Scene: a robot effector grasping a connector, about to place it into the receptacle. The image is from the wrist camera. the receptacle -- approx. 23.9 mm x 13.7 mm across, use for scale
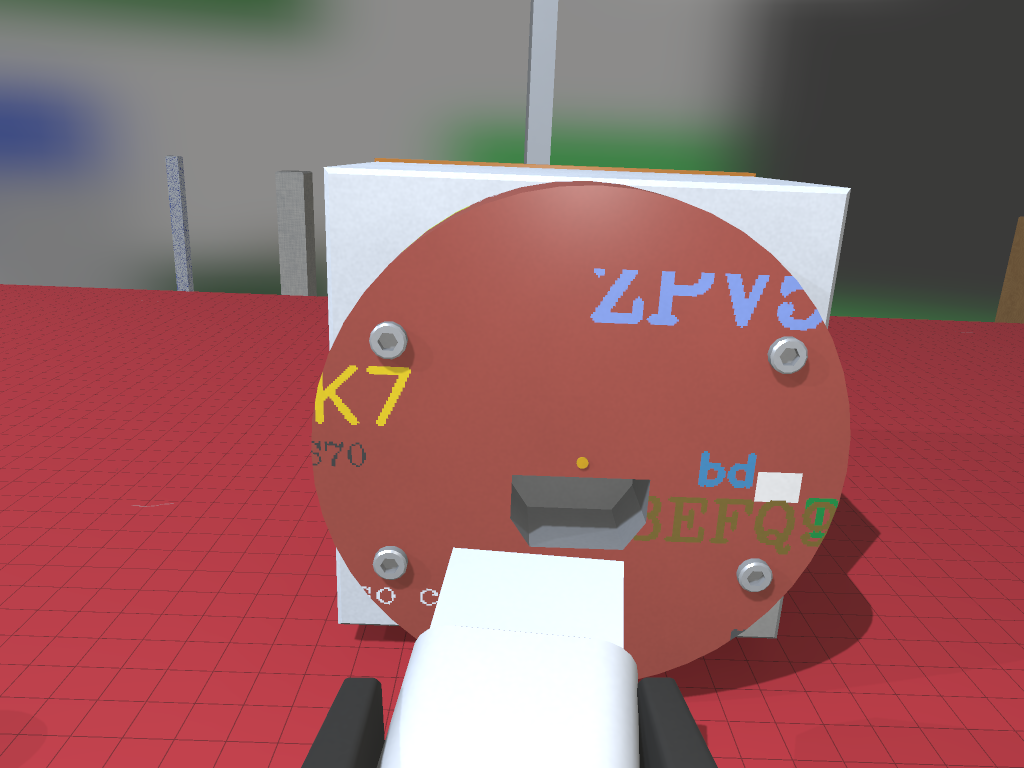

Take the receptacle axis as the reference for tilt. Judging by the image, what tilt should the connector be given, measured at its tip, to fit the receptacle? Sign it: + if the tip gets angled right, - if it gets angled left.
-9°

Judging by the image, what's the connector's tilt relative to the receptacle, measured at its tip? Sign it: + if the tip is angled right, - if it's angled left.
9°

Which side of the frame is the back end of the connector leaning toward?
Left

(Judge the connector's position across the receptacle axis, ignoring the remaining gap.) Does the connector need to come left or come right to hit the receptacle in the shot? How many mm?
Right, 7.9 mm

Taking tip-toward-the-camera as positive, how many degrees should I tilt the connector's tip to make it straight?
-11 degrees

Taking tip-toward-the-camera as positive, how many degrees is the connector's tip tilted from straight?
11 degrees

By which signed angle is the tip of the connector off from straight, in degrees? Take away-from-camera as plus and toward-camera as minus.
-11°

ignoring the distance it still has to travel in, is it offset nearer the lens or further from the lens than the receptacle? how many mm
nearer the lens, 2.9 mm

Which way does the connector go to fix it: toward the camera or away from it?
Away from the camera, 2.9 mm.

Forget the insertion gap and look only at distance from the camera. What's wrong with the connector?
Too close to the camera.

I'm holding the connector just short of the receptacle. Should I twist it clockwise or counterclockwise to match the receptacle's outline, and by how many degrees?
Clockwise, 2 degrees.

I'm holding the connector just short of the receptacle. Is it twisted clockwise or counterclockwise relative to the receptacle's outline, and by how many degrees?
Counterclockwise, 2 degrees.
